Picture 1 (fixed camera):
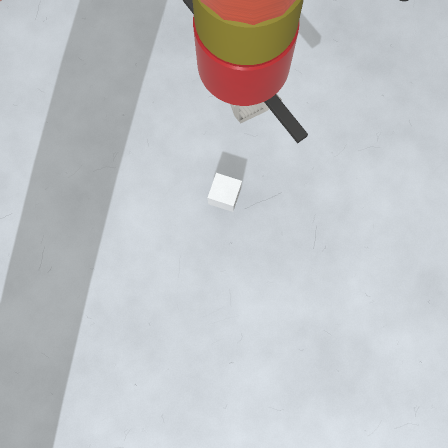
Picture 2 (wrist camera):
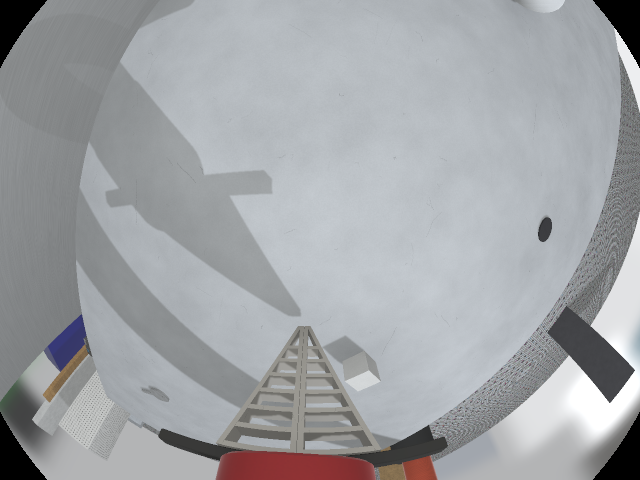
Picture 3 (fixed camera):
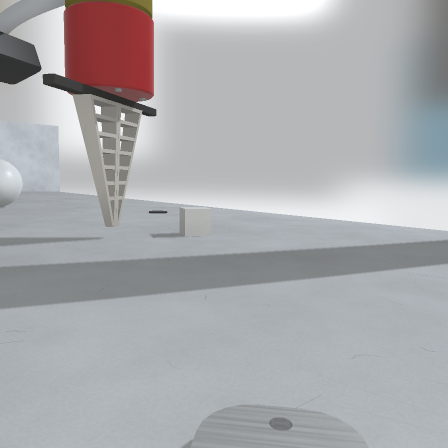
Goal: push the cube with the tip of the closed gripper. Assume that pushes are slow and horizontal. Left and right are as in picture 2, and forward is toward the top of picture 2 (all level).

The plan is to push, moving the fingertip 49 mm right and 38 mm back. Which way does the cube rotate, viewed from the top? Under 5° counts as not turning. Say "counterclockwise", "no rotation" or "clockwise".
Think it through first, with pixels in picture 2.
The push goes from (304, 329) to (367, 360).
In picture 2, it goes mostly right.
The center of mass is at (361, 371).
The push's line passes above the center of mass.
Pushing right, above the center of mass, turns it clockwise.
Answer: clockwise

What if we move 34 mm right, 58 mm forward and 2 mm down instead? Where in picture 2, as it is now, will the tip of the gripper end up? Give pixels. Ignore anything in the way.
(359, 250)
